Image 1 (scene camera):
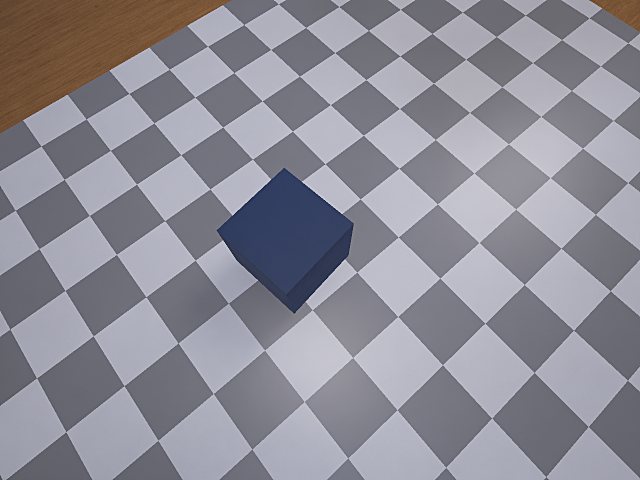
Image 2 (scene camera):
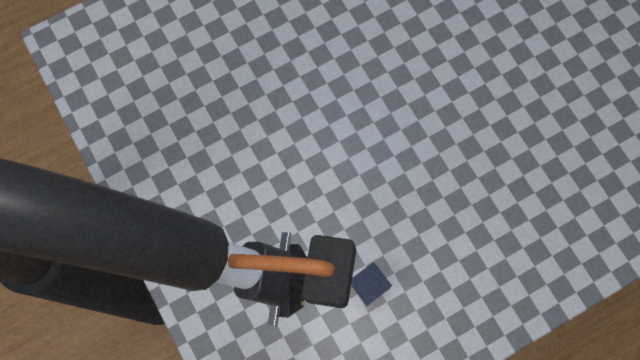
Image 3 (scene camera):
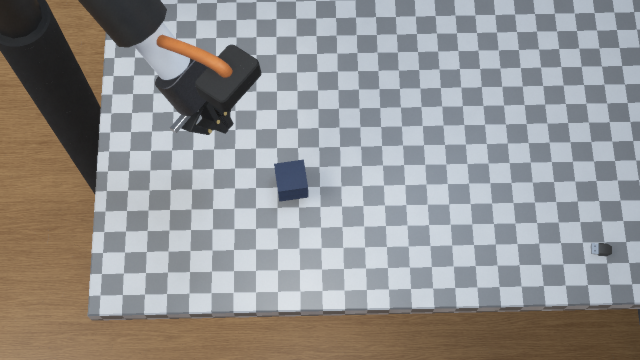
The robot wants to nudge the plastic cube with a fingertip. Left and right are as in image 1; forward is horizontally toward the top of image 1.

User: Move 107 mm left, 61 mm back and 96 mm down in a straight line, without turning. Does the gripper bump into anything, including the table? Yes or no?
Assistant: No
